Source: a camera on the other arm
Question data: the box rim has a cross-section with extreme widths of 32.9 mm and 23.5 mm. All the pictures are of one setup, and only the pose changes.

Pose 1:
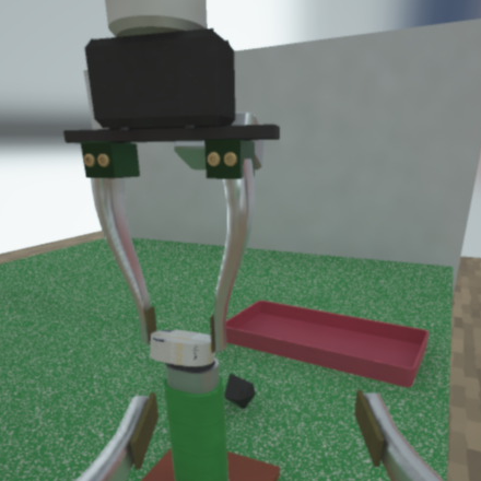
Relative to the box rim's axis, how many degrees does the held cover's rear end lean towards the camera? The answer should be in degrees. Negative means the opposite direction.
-11.0
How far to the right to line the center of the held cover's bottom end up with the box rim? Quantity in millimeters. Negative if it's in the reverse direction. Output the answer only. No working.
+5.4
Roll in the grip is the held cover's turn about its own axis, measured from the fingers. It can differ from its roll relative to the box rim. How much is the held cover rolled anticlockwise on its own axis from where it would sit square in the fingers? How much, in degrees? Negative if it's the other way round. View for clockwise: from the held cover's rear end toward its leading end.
+0.3

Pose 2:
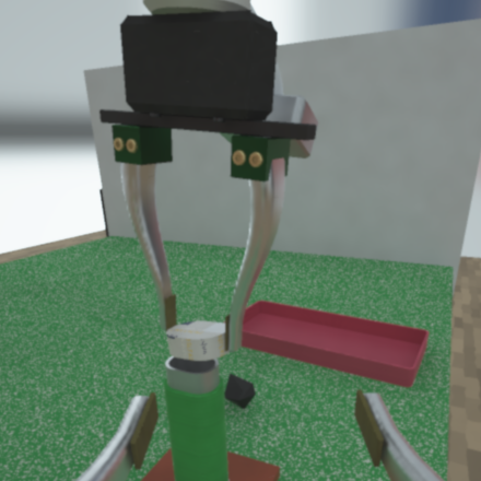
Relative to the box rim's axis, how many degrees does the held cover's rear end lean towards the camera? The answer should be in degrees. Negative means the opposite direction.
-5.9
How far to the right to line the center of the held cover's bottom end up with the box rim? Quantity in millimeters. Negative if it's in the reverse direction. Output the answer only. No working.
-5.9
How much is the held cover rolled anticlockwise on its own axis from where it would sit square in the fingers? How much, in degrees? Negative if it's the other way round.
-3.6

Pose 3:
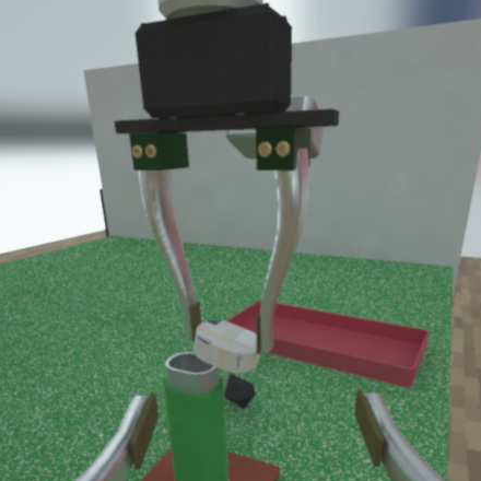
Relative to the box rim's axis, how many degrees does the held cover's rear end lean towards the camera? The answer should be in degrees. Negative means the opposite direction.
+6.1
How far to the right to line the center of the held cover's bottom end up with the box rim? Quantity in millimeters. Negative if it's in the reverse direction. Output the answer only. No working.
-20.2
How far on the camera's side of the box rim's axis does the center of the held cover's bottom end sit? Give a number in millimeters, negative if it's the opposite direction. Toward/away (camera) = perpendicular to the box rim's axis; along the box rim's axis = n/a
+8.2
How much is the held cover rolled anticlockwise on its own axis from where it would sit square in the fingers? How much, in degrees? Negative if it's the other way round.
+0.1

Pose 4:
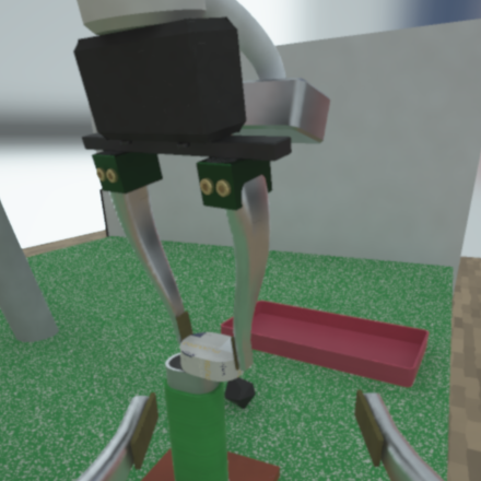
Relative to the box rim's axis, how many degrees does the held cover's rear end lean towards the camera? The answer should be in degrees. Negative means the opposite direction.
+3.7
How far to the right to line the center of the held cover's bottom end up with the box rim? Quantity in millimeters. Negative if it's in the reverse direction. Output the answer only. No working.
-12.9
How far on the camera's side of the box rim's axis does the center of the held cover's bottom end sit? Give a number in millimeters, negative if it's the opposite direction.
+8.1
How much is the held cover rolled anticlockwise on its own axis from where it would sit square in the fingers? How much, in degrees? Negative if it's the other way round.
+12.0

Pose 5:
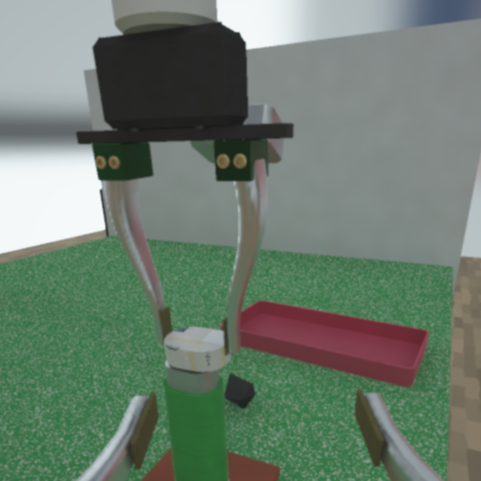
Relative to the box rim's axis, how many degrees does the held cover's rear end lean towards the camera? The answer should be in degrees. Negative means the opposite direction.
+1.5
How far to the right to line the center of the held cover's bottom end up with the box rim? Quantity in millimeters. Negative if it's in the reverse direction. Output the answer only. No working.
-4.3
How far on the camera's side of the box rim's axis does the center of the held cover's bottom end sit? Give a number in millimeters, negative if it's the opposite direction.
+0.9
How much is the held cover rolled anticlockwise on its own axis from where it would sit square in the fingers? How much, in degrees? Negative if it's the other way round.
0.0

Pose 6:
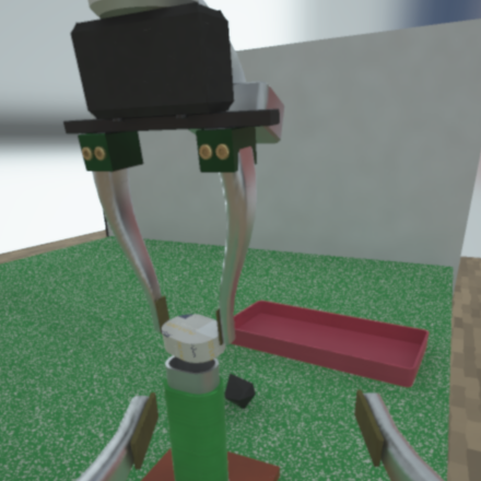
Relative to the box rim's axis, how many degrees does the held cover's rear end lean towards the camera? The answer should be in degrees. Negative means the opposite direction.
+5.3
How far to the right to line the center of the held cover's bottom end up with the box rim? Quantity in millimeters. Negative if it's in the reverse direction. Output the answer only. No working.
-2.7
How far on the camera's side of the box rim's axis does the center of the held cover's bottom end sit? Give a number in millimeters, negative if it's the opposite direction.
-3.7
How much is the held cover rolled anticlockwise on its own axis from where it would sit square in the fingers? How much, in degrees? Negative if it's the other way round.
-15.1

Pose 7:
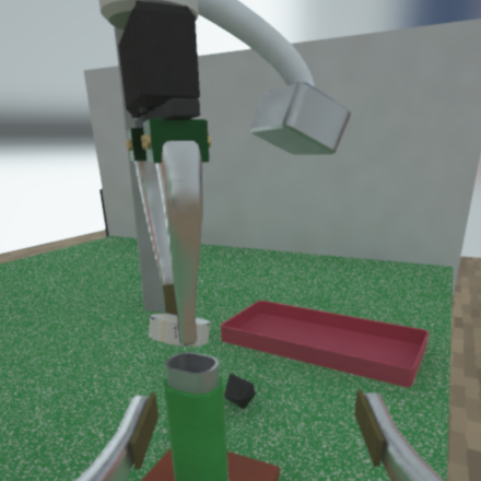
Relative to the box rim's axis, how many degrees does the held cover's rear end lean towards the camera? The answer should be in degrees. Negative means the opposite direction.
-13.7
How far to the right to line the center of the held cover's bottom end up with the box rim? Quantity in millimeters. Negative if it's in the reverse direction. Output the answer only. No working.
+7.0
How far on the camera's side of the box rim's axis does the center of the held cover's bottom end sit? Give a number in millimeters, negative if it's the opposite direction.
-10.2
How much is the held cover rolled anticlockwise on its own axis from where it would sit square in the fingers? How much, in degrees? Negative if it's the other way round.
+24.3

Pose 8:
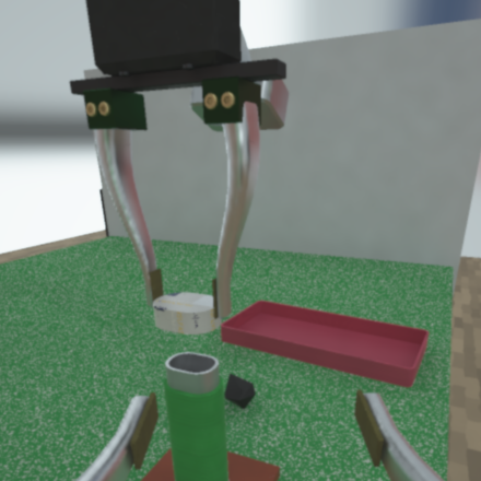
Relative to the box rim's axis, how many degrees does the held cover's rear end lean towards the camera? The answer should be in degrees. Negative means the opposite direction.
0.0
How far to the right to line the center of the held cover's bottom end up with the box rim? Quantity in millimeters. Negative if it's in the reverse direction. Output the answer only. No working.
0.0
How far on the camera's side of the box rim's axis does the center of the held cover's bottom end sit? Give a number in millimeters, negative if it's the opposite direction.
0.0
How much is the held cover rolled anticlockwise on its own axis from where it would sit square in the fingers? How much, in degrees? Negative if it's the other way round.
0.0
